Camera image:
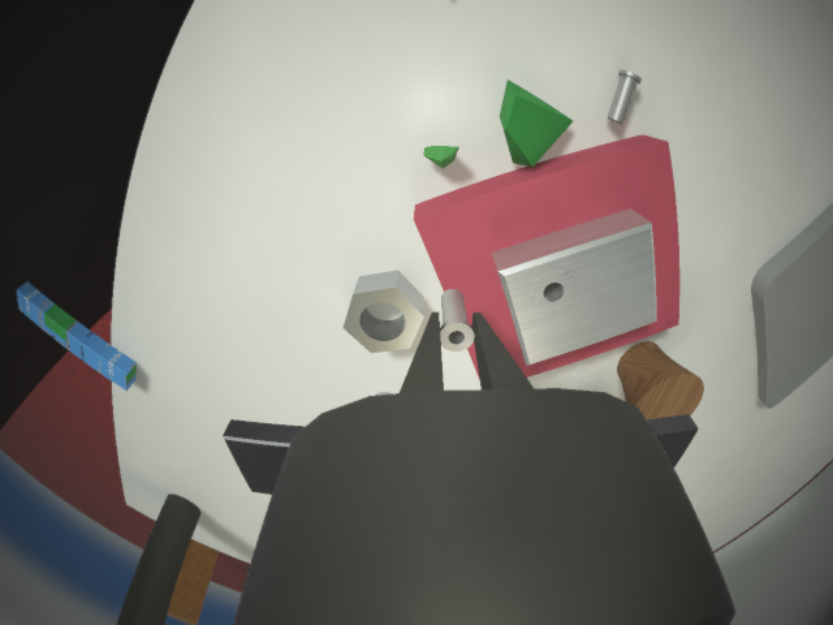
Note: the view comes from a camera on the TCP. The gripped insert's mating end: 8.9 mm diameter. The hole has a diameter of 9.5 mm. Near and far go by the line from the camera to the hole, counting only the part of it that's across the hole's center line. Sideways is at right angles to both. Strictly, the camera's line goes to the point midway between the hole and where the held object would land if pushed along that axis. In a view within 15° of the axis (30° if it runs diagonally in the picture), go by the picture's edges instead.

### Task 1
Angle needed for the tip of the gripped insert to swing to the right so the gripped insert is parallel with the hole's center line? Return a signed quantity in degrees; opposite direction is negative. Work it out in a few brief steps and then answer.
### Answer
Tip at (452, 298)
20 mm back along its center line: (455, 327)
If it were straight, that would be at (455, 327)
The difference has a component of 0.0 px to the right
At about 2.83 px/mm, that's 0.0 / 2.83 = 0.0 mm
Its rear end leans asin(0.0 / 20) = 0° that way
Final answer: 0

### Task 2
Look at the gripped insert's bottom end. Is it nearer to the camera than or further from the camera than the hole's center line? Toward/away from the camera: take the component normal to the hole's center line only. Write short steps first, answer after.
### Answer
Tip at (452, 298), hole at (553, 292)
Gap along the axis ≈ 8.1 mm
Pushed straight in, it lands at (451, 288)
Its miss has a component of 38.8 px nearer to the camera
Scale that way ≈ 2.06 px/mm
Offset = 38.8 / 2.06 = 18.8 mm
Final answer: Nearer

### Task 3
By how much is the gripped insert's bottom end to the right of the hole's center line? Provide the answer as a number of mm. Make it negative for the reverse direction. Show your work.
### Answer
Tip at (452, 298), hole at (553, 292)
Gap along the axis ≈ 8.1 mm
Pushed straight in, it lands at (451, 288)
Its miss has a component of 95.8 px to the left
Scale that way ≈ 2.37 px/mm
Offset = 95.8 / 2.37 = 40.4 mm
Final answer: -40.4

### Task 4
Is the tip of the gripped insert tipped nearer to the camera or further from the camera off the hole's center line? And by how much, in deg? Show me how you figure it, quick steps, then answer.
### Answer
If it were straight, the gripped insert would be seen about 30° from end-on
It's seen about 30° from end-on
Its rear end leans 30 - 30 = 0°
Final answer: 0 deg

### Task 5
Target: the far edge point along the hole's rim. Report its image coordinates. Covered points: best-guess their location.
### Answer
(556, 301)

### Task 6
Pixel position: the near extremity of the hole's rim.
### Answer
(551, 283)

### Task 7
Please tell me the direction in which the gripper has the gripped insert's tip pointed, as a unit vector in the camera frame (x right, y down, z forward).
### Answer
[0.03, -0.54, 0.84]
